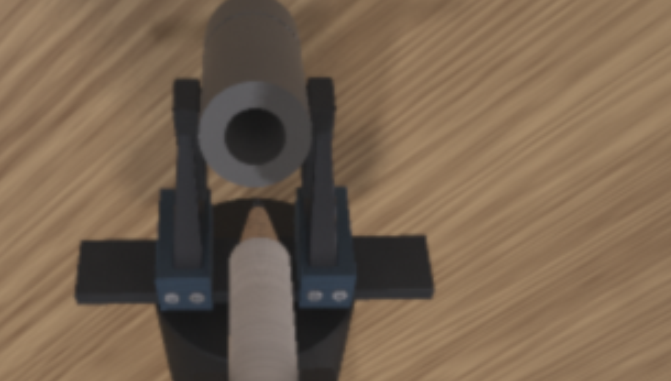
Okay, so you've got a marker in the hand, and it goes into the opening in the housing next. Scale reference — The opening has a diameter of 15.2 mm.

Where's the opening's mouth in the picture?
(255, 137)
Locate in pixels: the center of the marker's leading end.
(257, 199)
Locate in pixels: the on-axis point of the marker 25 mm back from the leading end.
(259, 263)
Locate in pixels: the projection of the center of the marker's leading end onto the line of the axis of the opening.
(255, 155)
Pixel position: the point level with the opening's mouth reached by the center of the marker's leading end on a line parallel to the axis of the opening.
(256, 181)
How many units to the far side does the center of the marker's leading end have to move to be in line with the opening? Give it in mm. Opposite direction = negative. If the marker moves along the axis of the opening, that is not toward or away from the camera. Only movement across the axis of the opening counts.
-12.1
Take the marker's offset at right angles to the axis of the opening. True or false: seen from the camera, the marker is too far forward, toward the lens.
False
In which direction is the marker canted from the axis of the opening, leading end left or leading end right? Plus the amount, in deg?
0.2° right
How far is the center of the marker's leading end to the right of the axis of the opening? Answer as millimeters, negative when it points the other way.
0.0
